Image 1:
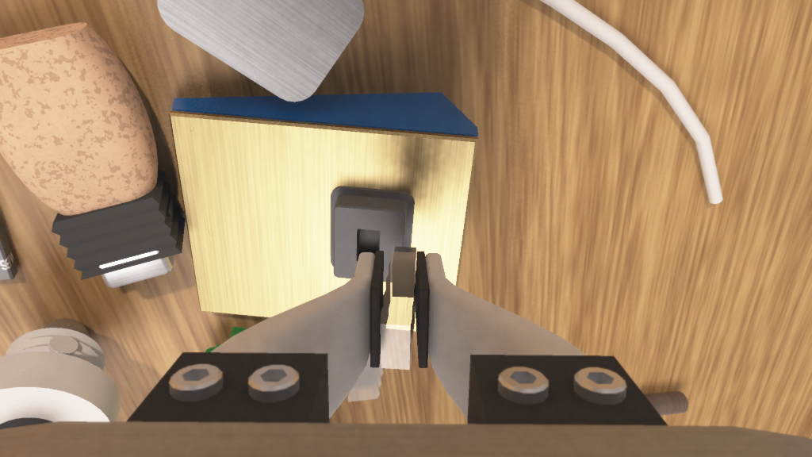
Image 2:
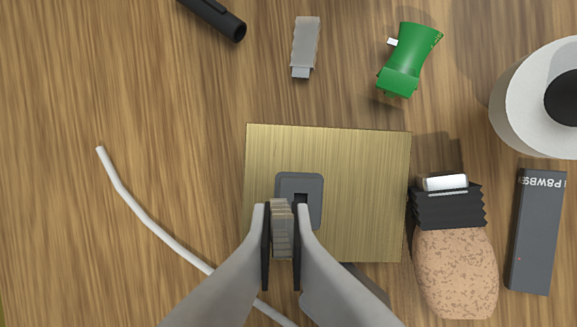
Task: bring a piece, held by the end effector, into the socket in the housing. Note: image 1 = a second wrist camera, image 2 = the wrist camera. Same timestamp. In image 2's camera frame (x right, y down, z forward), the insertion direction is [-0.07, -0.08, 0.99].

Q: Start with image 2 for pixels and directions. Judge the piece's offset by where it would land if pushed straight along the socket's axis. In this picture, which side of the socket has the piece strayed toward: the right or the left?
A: It has strayed toward the left.
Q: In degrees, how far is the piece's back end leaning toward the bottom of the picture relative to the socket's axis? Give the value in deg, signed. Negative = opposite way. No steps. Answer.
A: 0
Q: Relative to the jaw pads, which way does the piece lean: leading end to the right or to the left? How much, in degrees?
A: Left, 4°
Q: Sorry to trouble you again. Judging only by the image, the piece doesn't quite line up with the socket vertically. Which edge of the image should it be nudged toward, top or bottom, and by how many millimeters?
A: Top, 1 mm
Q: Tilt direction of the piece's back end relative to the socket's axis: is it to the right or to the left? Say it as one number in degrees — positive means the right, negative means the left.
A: 0
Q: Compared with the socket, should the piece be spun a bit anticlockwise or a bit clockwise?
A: clockwise
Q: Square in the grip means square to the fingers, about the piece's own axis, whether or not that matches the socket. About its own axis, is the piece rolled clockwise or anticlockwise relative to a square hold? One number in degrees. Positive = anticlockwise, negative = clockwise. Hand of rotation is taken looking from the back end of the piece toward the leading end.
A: 0
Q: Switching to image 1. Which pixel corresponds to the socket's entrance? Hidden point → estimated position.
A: (368, 246)
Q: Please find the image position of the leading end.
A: (405, 261)
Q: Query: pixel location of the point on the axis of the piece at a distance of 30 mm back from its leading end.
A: (396, 339)
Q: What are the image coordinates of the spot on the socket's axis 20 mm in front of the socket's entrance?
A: (357, 289)
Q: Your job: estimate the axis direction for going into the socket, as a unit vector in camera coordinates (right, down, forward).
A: [0.07, -0.51, 0.86]
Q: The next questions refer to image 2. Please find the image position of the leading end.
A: (277, 211)
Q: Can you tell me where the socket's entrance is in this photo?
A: (300, 204)
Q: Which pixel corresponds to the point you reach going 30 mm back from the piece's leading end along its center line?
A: (282, 235)
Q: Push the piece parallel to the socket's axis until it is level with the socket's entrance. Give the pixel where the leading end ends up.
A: (276, 206)
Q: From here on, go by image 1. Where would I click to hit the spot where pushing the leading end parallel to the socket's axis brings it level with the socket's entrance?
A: (407, 245)
